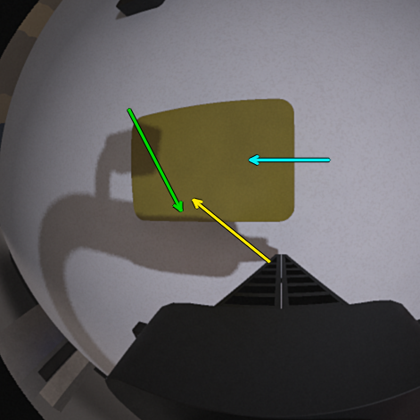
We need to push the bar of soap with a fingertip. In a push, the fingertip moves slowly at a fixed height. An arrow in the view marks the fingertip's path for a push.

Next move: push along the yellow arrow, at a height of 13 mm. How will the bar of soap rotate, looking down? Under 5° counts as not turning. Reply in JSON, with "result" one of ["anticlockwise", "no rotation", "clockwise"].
{"result": "clockwise"}
